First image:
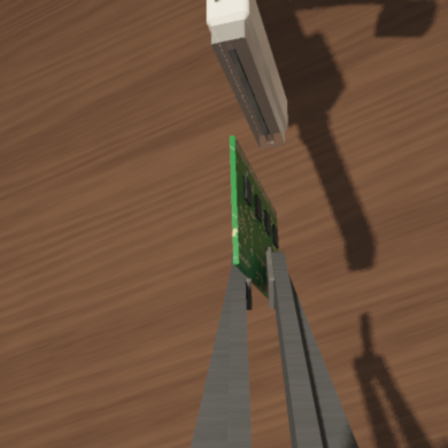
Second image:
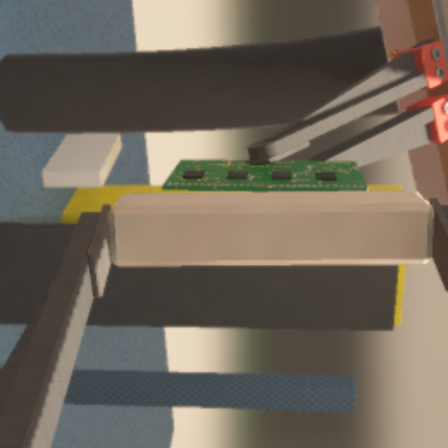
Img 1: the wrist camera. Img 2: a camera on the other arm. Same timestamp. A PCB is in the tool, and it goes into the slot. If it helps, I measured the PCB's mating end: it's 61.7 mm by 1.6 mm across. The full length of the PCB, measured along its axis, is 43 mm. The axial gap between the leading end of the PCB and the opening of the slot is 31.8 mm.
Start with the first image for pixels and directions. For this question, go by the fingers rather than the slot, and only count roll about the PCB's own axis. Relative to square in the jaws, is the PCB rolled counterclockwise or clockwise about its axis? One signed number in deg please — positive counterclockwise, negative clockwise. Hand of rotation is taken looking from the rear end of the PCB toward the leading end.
15

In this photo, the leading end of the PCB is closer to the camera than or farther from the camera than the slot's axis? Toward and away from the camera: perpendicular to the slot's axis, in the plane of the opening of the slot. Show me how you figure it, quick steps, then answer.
The first image: leading end at (256, 179), slot at (254, 103)
The second image: leading end at (264, 189), slot at (268, 213)
Let g be the gap along the axis, d the offset away from the first image's camera, and s the offset to the right in the first image
s ≈ 0.4 mm
In the first image it looks 26.9 mm out along the axis: 0.83 g + 0.56 d = 26.9
In the second image it looks -0.8 mm across the axis (right is positive): -0.99 d - 0.17 s = -0.8
Solving: g = 31.9 mm, d = 0.7 mm
Answer: Farther

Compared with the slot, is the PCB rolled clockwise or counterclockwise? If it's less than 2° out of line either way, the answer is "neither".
neither

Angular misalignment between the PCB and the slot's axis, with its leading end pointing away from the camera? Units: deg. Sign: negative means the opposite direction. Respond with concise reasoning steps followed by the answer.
If it were straight, the PCB would be seen about 64° from end-on
It's seen about 62° from end-on
Its rear end leans 64 - 62 = 2° closer to the camera, so its leading end points farther from the camera
Answer: 2

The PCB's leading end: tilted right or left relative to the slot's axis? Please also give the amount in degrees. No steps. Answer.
Left, 1°

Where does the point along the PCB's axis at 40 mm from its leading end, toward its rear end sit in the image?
(261, 282)

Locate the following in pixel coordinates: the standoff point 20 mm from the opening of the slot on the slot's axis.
(255, 149)

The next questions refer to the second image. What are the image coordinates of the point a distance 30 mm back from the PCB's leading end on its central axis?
(266, 169)

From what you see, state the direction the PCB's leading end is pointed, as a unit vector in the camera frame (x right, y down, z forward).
[-0.08, 0.27, -0.96]

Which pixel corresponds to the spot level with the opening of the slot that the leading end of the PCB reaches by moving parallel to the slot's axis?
(265, 212)

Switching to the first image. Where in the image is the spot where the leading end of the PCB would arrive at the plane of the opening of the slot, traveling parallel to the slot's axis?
(255, 104)

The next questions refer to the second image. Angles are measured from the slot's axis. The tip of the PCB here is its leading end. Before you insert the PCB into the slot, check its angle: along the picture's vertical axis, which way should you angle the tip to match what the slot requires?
Up

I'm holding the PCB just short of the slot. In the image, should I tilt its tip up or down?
Up
